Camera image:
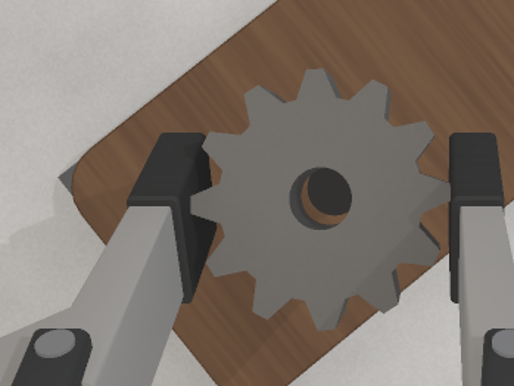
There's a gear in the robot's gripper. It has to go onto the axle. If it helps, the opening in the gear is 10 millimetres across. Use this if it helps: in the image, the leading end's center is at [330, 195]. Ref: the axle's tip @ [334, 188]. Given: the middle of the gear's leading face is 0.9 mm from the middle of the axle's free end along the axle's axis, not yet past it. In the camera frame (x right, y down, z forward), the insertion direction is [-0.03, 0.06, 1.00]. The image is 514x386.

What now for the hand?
Move the gear 0.7 mm right and 1.3 mm toward the top of the picture. Then slide it straight on.
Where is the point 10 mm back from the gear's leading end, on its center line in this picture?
[323, 197]
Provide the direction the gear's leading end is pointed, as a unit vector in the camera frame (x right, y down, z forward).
[0.00, 0.06, 1.00]
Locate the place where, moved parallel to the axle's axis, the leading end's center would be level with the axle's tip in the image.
[330, 195]
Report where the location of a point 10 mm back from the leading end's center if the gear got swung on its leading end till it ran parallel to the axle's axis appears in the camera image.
[325, 198]
